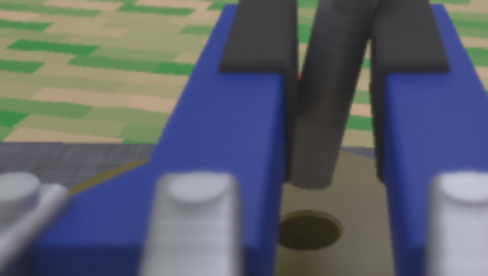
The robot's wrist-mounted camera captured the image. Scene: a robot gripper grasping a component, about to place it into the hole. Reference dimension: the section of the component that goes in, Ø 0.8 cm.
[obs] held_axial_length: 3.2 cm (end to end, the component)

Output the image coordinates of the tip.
x=304, y=175
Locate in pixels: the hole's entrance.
x=306, y=229
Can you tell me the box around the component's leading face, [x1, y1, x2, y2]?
[277, 161, 331, 190]
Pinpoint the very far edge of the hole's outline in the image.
x=306, y=212
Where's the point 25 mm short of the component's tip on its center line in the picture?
x=344, y=16
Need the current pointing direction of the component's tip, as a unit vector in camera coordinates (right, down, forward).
[-0.23, 0.91, 0.34]
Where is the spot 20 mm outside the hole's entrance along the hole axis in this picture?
x=305, y=104
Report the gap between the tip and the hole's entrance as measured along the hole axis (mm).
8.0 mm
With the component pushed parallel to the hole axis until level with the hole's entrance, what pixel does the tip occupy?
x=305, y=223
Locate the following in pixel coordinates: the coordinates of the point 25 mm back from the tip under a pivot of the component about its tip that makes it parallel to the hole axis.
x=302, y=11
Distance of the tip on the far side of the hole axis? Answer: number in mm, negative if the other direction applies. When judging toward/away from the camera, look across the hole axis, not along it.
1.8
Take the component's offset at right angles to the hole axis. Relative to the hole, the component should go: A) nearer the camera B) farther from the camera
A
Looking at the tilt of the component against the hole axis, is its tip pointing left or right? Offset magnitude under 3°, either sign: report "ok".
left
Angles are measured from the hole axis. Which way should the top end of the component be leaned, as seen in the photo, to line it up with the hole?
Left
